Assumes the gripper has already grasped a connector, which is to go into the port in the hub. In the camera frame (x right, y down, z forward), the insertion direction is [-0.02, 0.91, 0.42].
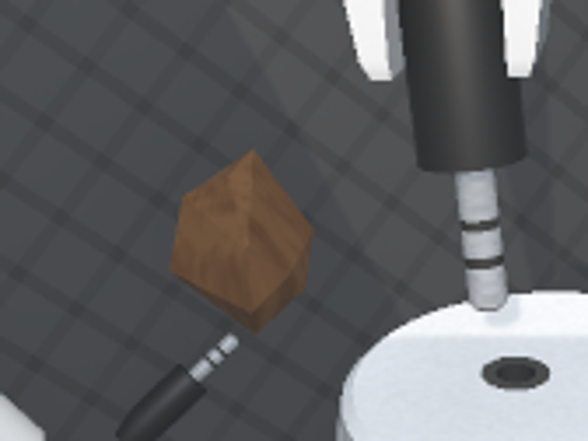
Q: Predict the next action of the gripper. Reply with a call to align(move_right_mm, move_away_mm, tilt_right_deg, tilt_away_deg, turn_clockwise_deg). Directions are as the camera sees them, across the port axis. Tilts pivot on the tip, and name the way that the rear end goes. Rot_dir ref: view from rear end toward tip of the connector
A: align(2.4, 1.4, 6, -9, 0)
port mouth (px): [515, 373]
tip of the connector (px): [489, 307]
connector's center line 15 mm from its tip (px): [471, 148]
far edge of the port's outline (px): [515, 363]
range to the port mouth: 16.4 cm
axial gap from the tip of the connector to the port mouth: 7.6 mm
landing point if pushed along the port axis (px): [489, 380]
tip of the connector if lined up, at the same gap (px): [516, 301]
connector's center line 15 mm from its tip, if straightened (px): [489, 155]
